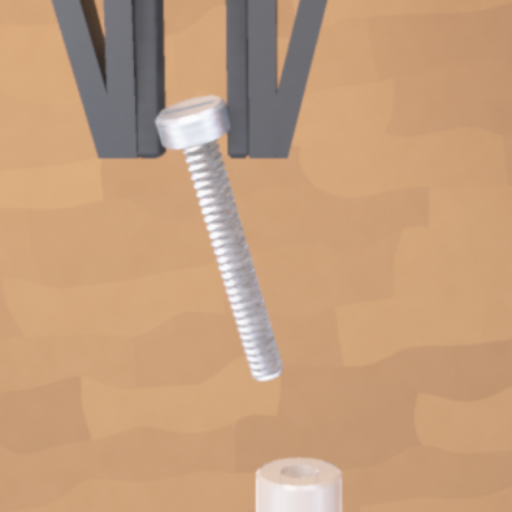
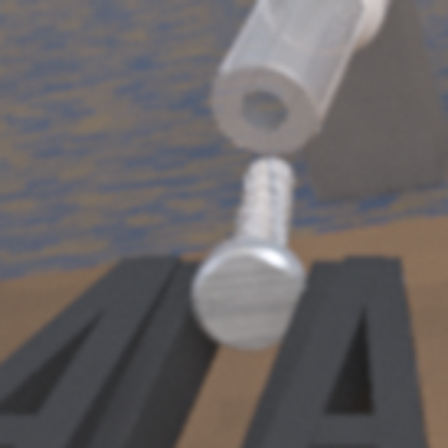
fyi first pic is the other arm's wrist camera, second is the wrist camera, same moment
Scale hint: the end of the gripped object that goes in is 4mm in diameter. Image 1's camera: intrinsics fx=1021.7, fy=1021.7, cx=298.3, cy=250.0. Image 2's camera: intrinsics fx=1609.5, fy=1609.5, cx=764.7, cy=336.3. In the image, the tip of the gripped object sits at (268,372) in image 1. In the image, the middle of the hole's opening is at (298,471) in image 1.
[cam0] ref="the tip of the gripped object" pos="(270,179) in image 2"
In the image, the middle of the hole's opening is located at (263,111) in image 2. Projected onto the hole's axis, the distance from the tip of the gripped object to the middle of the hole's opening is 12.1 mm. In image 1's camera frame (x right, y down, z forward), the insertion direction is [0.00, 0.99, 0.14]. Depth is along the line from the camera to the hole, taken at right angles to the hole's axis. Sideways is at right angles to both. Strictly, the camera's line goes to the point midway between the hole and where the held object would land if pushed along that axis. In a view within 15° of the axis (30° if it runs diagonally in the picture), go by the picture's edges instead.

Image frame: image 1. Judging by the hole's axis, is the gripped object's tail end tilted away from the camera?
no

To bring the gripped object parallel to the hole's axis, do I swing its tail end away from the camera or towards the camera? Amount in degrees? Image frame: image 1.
away, 16°

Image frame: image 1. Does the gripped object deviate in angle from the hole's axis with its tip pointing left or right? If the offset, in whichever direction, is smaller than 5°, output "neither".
right

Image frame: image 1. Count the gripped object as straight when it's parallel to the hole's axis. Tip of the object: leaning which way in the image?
Right

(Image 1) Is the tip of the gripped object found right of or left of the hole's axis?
left

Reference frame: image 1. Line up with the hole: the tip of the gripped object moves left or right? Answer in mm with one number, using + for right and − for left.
4

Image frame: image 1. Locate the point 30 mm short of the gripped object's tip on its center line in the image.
(197,134)

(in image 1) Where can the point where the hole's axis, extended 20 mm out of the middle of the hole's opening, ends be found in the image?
(298,305)

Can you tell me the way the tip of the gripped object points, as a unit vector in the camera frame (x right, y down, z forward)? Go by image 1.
[0.24, 0.88, 0.41]

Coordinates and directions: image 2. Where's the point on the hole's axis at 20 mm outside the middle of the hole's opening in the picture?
(204,230)

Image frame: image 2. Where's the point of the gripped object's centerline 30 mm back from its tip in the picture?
(252,288)

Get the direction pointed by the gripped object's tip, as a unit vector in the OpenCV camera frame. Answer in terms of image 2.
[-0.24, -0.35, 0.91]

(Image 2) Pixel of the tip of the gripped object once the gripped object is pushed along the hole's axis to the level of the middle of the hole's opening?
(302,110)

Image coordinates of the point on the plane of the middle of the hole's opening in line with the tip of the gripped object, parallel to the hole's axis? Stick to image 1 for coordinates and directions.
(268,471)
